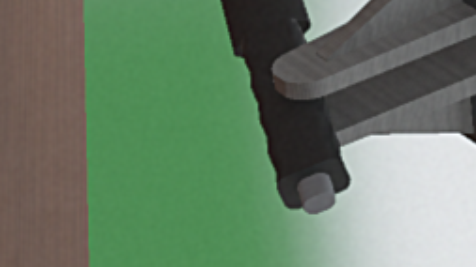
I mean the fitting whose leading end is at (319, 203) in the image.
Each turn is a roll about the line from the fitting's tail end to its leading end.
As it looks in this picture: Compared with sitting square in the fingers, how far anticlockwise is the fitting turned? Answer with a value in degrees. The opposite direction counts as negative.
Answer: 14
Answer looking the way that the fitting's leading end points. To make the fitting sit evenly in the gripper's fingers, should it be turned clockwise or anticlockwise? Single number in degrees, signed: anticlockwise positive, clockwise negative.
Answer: 14
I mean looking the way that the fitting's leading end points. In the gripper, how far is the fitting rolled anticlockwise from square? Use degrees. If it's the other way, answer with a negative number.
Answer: -14
